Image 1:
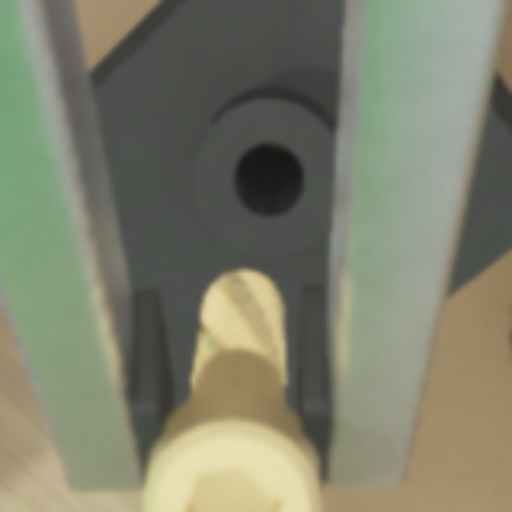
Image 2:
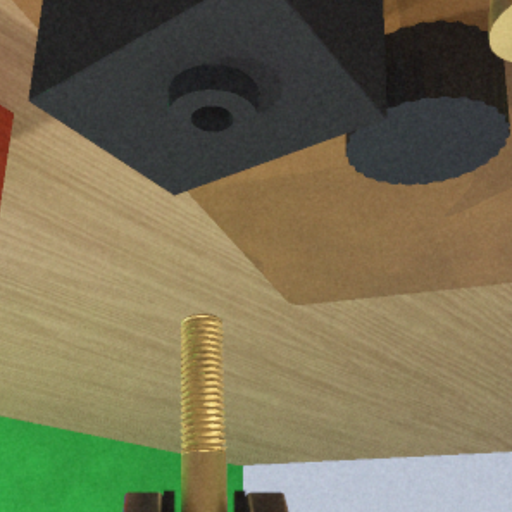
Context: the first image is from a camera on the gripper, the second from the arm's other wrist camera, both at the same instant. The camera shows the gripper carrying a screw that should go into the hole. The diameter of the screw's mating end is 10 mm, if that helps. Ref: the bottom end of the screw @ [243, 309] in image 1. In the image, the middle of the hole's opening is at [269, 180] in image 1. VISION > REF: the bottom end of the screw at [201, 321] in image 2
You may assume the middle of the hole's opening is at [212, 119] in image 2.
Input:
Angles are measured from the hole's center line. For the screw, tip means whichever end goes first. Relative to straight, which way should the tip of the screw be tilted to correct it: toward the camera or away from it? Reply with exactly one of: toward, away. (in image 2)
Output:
toward
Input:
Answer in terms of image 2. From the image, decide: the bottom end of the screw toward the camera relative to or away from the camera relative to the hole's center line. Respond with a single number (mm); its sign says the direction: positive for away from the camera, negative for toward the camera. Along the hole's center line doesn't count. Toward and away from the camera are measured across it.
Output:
-0.3
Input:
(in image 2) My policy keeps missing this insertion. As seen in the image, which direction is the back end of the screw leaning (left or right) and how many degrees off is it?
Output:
Right, 3.4 degrees
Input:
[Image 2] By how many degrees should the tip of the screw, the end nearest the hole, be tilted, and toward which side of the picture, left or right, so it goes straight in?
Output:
3.4° to the right
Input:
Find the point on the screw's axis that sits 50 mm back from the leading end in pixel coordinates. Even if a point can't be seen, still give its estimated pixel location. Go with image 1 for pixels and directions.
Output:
[234, 460]
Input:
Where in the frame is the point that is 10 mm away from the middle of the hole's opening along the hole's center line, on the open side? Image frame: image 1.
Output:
[265, 200]
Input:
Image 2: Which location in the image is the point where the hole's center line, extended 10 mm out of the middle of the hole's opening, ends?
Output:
[210, 153]
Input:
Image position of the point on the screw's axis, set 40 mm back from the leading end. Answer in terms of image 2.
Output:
[204, 496]
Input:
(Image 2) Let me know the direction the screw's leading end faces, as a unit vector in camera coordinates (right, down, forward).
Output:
[0.00, -0.93, 0.37]
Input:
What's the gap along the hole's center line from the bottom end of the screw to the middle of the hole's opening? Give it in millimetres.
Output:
54.6 mm
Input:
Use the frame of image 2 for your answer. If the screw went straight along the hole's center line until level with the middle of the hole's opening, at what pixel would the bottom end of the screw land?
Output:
[212, 118]
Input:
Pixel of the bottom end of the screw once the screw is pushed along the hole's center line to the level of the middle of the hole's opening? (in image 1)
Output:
[269, 178]
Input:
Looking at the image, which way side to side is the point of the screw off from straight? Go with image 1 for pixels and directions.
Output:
Left
